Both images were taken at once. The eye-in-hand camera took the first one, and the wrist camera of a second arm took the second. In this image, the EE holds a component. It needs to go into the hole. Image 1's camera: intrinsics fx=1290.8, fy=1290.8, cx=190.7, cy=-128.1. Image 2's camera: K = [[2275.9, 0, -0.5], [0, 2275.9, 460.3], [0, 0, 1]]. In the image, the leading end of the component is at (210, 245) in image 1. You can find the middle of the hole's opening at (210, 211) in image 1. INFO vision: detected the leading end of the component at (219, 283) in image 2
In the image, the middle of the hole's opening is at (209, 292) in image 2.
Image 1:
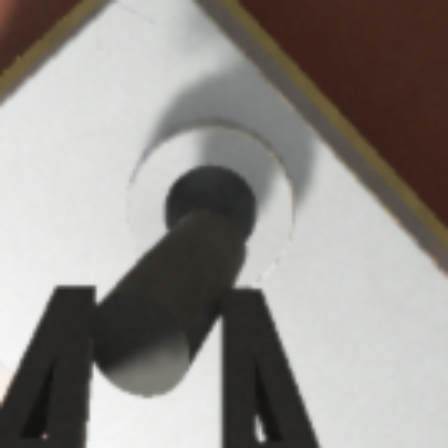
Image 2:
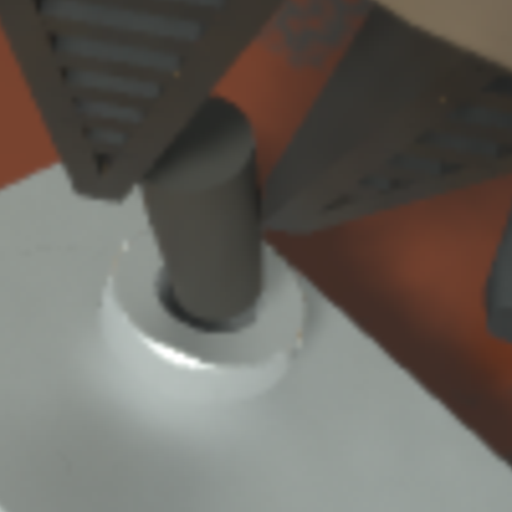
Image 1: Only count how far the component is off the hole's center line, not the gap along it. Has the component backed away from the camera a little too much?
Yes
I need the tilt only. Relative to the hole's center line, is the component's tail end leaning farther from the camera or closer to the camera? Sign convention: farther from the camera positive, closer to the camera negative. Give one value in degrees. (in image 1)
+10
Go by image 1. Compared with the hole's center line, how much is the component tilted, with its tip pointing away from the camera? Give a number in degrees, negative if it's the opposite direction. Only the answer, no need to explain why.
-10
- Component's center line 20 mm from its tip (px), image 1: (151, 325)
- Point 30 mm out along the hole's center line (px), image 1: (212, 287)
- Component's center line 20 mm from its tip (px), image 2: (196, 168)
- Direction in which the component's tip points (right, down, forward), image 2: [0.19, 0.50, 0.85]
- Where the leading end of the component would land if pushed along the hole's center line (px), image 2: (209, 312)
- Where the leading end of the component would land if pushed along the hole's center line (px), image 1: (210, 235)
